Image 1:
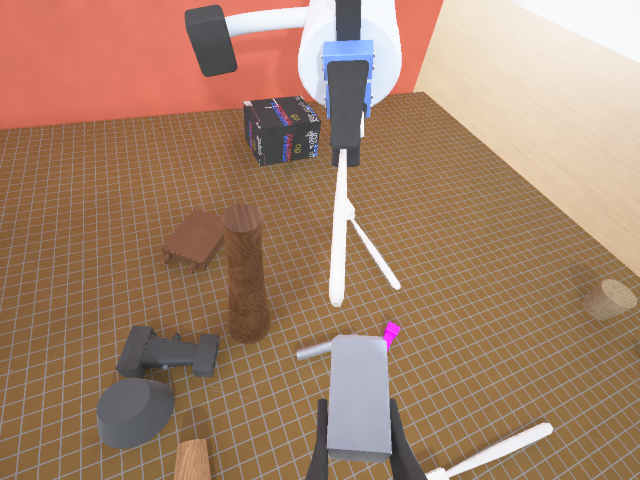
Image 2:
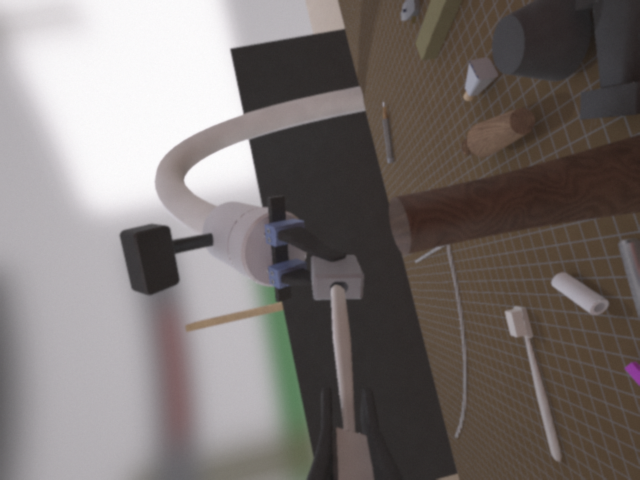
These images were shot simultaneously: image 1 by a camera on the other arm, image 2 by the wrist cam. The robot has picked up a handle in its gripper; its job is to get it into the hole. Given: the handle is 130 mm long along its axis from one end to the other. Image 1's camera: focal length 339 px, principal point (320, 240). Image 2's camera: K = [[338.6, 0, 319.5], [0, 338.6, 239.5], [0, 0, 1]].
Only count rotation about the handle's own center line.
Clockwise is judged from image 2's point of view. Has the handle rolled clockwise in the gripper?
yes
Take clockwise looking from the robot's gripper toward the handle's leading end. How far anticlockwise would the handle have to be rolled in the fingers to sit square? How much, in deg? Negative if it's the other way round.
19
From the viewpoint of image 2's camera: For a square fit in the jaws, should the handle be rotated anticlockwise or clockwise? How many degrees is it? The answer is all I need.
anticlockwise, 19°
